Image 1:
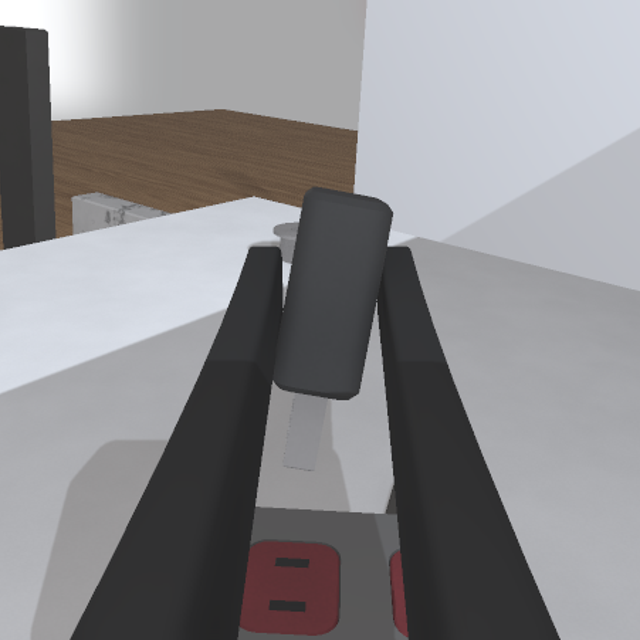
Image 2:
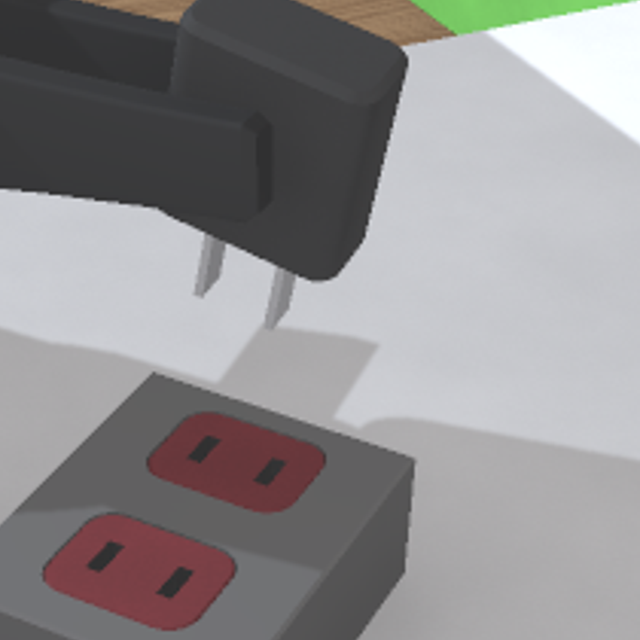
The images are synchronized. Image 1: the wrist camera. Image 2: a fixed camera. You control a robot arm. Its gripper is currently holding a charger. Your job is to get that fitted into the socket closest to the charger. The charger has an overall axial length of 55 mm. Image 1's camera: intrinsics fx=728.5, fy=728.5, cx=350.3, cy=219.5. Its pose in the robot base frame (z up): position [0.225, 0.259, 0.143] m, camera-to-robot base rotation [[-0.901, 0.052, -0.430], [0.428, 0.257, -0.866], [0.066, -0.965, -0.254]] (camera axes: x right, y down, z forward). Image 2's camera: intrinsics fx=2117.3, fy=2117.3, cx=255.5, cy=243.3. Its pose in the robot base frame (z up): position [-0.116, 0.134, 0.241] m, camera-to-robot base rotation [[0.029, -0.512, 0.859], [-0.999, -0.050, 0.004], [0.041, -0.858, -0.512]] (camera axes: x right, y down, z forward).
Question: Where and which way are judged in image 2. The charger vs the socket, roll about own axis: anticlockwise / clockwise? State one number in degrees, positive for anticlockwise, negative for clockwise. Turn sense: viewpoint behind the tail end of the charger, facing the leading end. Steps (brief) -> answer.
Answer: Across its leading end, its midline runs from (202,285) to (279,321)
Matched to the socket, that would run from (202,285) to (279,322)
So it's rolled about 1° anticlockwise
Answer: 1

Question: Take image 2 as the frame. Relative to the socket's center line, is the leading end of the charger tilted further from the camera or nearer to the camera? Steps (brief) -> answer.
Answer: If it were straight, the charger would be seen about 58° from end-on
It's seen about 47° from end-on
Its tail end leans 58 - 47 = 11° nearer to the camera, so its leading end points further from the camera
Answer: Further

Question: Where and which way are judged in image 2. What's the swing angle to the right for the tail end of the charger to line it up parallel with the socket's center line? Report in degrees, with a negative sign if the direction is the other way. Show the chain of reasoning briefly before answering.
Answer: Leading end at (240,303)
50 mm back along its center line: (291,57)
If it were straight, that would be at (253,20)
The difference has a component of 39.0 px to the right
At about 6.78 px/mm, that's 39.0 / 6.78 = 5.8 mm
Its tail end leans asin(5.8 / 50) = 7° that way, so its leading end points to the left
Answer: -7

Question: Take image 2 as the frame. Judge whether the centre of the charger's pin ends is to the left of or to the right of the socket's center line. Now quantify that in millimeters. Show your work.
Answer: Leading end at (240,303), socket at (236,460)
Gap along the axis ≈ 31.7 mm
Pushed straight in, it lands at (233,461)
Its miss has a component of 2.8 px to the left
Scale that way ≈ 5.91 px/mm
Offset = 2.8 / 5.91 = 0.5 mm
Answer: 0.5 mm left
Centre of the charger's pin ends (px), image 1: (299,455)
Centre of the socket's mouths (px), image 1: (289,583)
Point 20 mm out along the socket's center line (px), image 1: (294,503)
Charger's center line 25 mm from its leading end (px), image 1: (321,337)
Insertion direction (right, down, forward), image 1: [-0.07, 0.96, 0.25]
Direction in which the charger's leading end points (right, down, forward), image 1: [-0.18, 0.98, 0.07]
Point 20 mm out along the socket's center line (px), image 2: (241,362)
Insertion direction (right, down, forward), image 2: [-0.04, 0.86, 0.51]
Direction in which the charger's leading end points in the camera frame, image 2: [-0.15, 0.73, 0.66]
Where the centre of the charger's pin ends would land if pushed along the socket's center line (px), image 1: (292,584)
